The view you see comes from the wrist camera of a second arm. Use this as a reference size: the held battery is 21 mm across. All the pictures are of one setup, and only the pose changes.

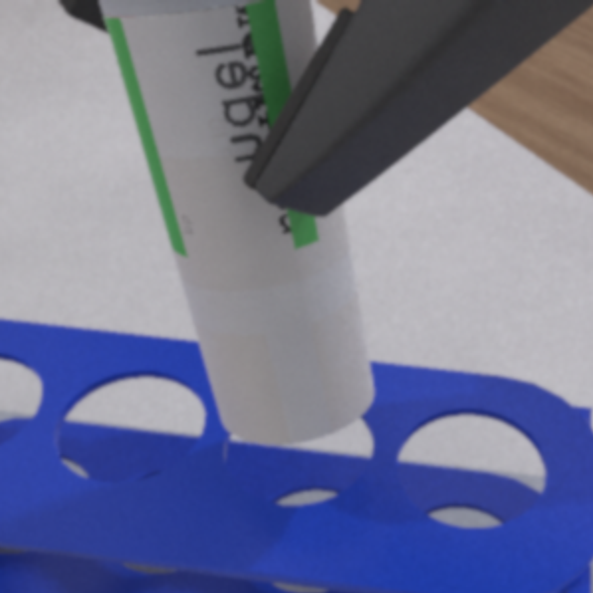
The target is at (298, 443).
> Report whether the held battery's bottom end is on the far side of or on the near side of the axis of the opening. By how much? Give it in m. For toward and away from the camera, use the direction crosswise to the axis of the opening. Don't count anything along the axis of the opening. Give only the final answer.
0.0016 m to the near side
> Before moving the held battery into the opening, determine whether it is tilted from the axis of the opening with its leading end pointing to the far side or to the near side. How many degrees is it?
18° to the near side
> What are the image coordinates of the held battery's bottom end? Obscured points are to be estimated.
(298, 403)
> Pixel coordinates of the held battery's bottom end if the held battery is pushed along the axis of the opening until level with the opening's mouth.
(305, 451)

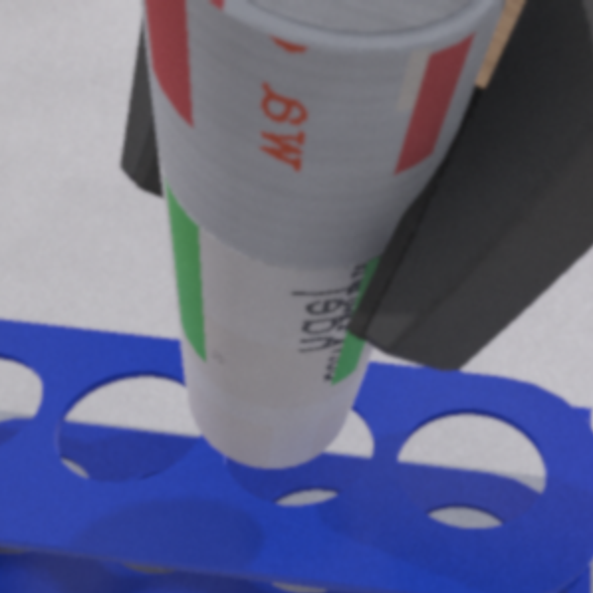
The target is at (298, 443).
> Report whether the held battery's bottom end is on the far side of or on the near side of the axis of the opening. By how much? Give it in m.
0.0031 m to the near side
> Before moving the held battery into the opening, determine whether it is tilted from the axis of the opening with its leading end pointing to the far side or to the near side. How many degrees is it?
21° to the far side
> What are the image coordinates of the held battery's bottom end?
(270, 392)
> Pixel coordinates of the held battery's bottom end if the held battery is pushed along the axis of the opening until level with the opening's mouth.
(283, 463)

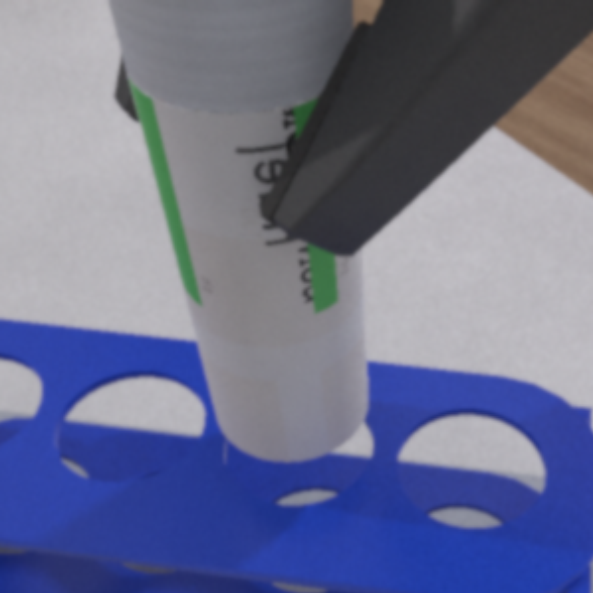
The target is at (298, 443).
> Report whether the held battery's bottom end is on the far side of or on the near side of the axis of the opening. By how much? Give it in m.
0.0000 m
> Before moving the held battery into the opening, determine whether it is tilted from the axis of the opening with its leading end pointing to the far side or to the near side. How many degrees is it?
0°
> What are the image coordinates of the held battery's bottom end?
(293, 403)
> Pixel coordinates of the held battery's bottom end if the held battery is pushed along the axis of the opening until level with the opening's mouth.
(298, 443)

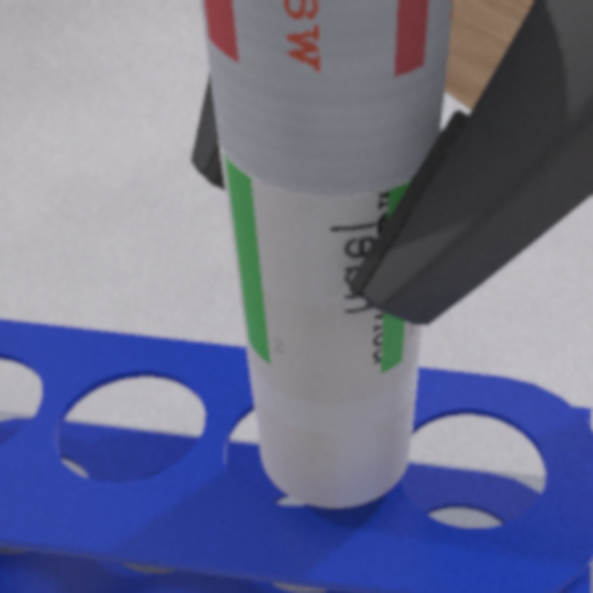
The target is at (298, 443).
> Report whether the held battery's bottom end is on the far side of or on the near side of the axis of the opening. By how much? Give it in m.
0.0045 m to the near side
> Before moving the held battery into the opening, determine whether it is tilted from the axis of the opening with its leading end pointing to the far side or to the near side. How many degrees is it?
0°
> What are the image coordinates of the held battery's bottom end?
(336, 448)
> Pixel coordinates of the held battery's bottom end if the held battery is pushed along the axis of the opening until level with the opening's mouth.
(337, 463)

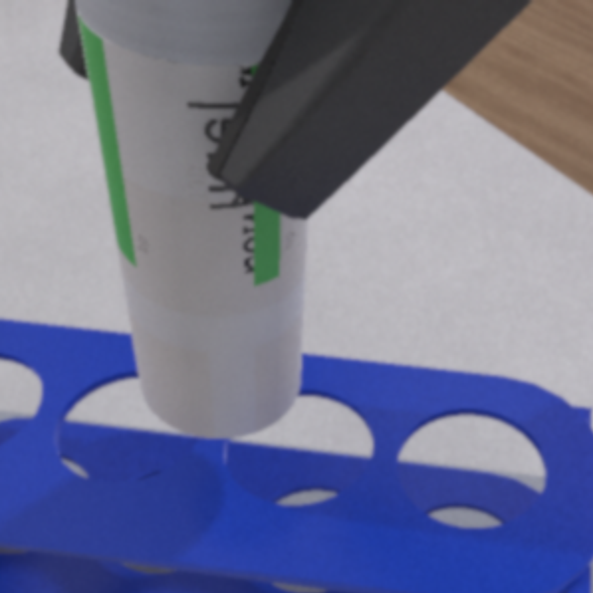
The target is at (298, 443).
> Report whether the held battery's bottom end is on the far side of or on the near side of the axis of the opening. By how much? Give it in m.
0.0026 m to the far side
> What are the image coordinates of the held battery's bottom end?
(221, 380)
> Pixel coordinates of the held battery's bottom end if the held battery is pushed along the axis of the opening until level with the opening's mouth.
(236, 441)

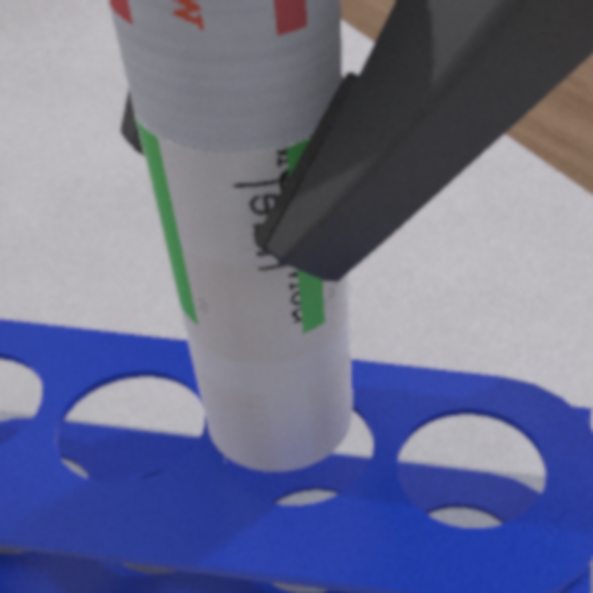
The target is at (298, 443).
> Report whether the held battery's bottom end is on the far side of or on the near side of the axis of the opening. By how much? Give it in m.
0.0034 m to the far side
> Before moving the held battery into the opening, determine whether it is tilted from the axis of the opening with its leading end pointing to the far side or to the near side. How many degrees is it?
1° to the near side
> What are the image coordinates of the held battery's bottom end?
(280, 417)
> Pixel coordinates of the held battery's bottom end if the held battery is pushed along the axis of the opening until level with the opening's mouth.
(282, 428)
